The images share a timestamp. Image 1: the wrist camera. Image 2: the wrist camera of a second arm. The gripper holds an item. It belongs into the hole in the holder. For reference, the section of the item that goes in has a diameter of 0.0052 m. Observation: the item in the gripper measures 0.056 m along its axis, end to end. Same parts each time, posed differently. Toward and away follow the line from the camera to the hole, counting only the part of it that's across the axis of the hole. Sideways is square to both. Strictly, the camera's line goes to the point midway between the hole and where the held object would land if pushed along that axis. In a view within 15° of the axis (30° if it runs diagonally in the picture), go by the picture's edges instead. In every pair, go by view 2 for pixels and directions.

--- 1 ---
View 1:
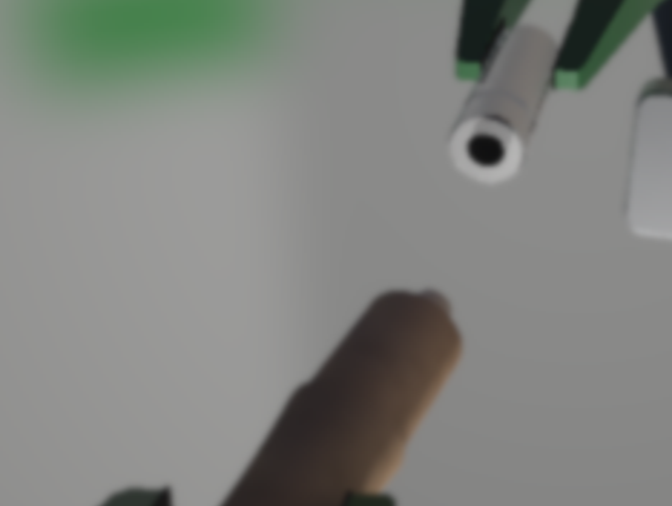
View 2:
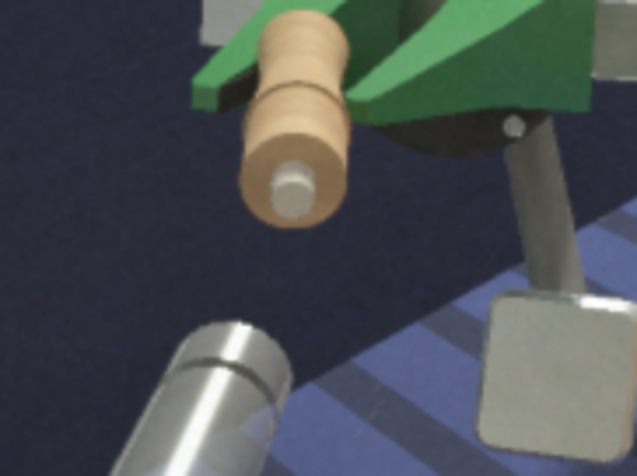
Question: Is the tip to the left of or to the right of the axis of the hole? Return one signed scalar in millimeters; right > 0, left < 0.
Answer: -2.1

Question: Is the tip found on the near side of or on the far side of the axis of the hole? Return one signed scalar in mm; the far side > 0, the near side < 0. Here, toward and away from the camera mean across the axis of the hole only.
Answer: -4.7

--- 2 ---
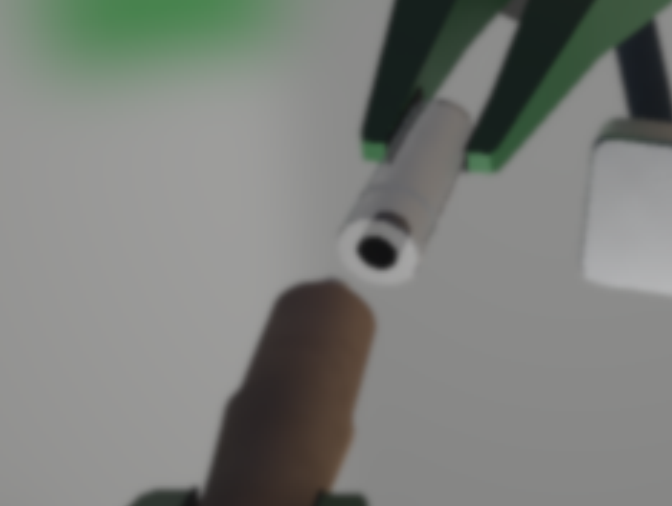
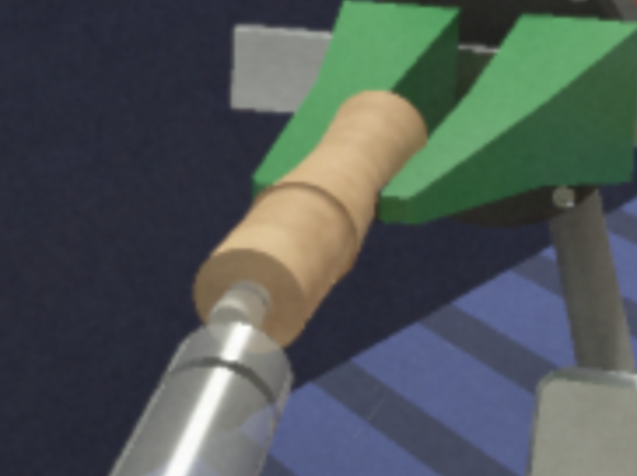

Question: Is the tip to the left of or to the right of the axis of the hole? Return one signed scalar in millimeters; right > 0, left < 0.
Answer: -2.4

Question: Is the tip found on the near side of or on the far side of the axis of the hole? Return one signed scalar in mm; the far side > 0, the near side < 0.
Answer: 1.5

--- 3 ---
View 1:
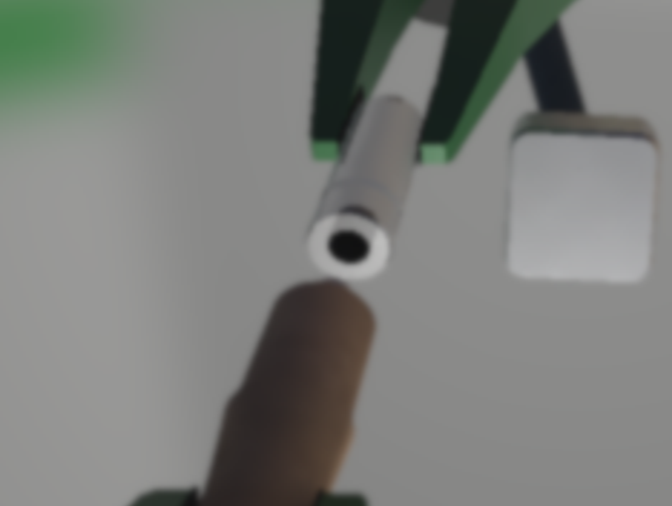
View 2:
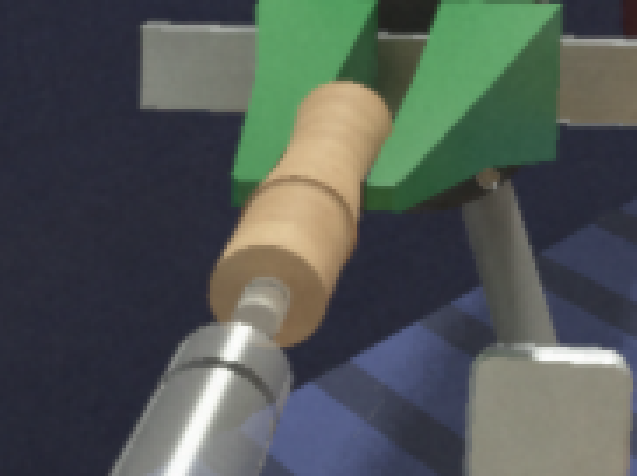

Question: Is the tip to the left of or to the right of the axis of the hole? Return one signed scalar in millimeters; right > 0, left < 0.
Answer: 0.0

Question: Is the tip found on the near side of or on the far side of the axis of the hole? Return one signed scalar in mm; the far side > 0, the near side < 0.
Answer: 0.0

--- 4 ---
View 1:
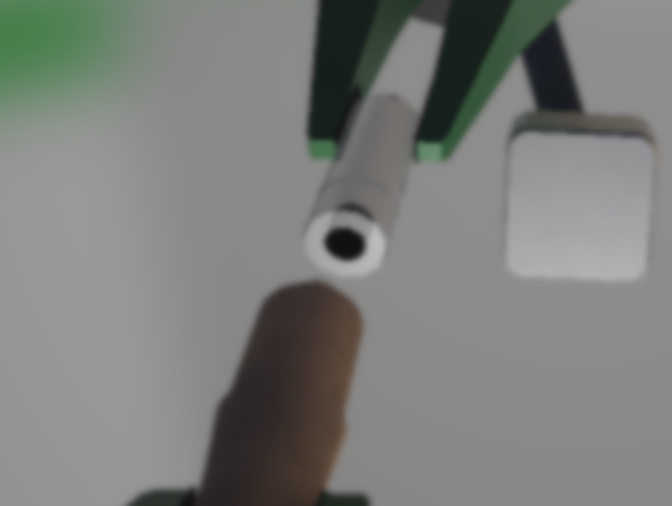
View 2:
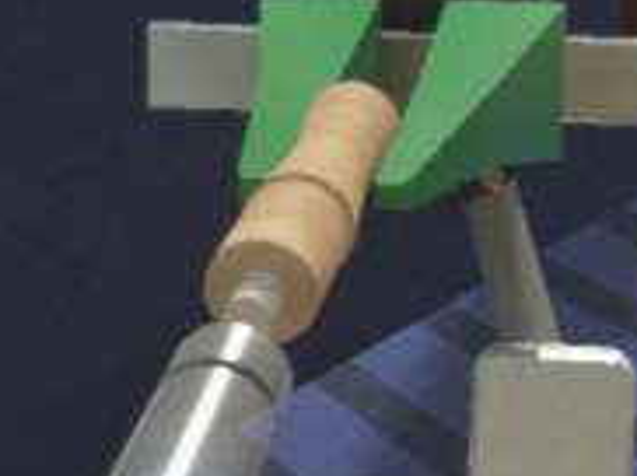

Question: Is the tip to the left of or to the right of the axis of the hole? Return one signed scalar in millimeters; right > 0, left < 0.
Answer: -1.1
